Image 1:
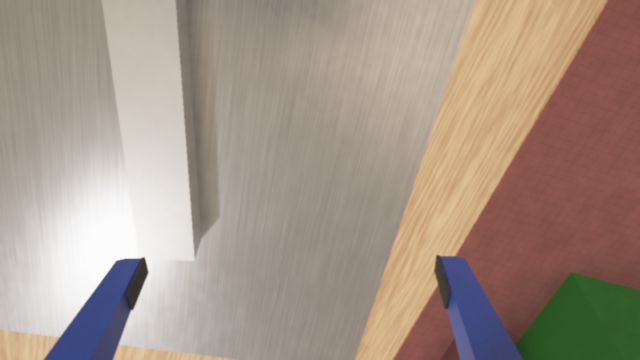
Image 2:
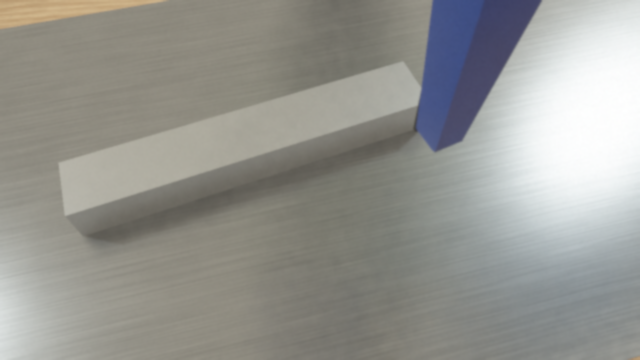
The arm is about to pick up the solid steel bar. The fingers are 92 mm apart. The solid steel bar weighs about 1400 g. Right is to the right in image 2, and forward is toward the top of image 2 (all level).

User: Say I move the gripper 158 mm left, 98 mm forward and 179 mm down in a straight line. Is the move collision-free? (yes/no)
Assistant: no
